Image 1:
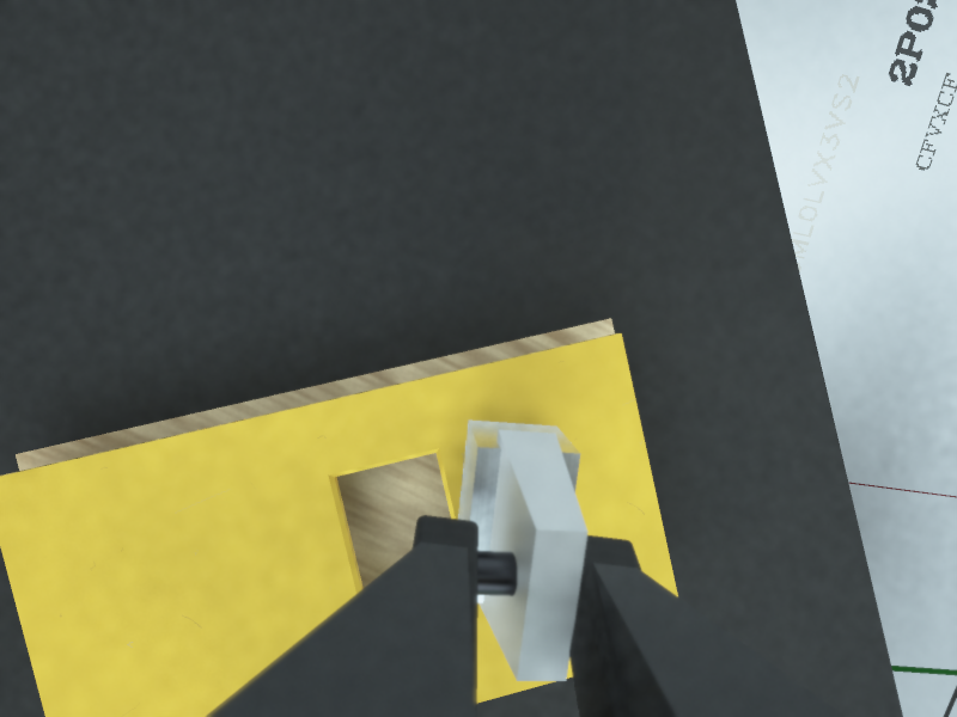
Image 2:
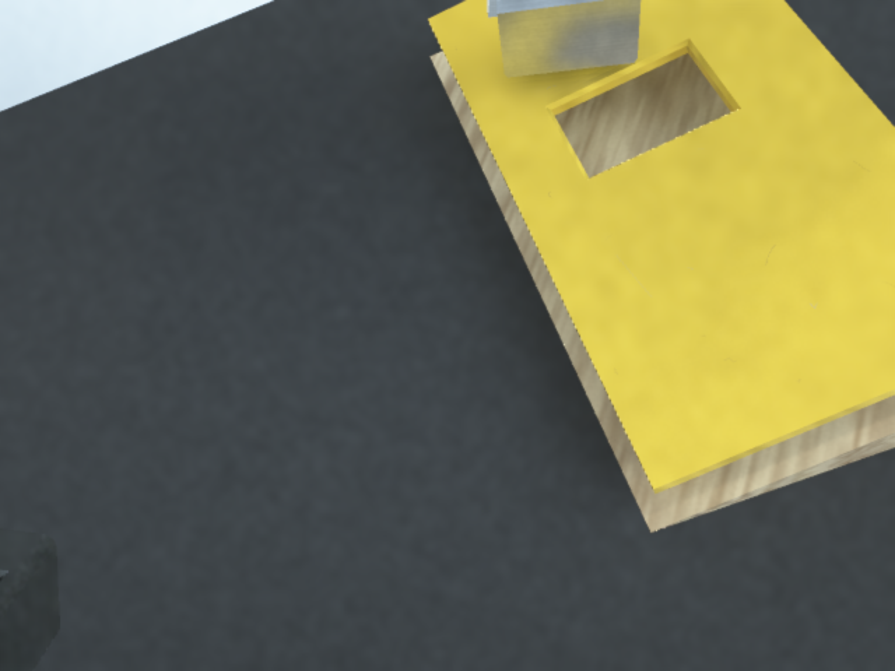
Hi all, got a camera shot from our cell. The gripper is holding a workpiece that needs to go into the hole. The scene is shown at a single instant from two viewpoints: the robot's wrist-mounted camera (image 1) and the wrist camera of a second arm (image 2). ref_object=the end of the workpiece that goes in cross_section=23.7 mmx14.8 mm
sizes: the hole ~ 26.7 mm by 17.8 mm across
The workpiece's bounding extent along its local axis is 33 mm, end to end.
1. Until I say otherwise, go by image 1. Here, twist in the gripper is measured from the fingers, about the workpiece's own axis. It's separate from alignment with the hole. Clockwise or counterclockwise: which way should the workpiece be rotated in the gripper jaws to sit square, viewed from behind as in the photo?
Clockwise
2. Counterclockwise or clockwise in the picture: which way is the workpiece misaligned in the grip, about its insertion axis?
counterclockwise
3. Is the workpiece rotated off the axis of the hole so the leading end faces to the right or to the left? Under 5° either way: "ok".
ok
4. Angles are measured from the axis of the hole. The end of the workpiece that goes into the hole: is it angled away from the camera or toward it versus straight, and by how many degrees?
Toward the camera, 9°
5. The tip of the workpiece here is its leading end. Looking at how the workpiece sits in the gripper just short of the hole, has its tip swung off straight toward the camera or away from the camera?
Its tip has swung 9° toward the camera.
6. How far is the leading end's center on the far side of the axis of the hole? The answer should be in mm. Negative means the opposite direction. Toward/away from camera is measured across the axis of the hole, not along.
-7.3
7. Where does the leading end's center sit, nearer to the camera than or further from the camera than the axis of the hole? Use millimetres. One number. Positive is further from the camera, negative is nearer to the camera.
-7.3
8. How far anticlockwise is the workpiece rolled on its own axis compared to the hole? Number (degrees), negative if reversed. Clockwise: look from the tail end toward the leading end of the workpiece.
-18
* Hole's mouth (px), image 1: (402, 540)
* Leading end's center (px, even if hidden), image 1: (503, 488)
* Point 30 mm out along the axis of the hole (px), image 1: (389, 631)
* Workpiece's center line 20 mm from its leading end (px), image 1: (528, 548)
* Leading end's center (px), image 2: (567, 43)
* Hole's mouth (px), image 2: (638, 107)
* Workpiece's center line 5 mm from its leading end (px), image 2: (566, 21)
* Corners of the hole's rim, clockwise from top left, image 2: (550, 107), (687, 42), (735, 107), (588, 175)
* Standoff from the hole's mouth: 2.7 mm
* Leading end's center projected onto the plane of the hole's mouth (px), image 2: (569, 54)
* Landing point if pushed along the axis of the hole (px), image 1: (501, 484)
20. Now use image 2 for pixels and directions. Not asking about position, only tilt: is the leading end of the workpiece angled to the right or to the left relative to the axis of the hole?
Left
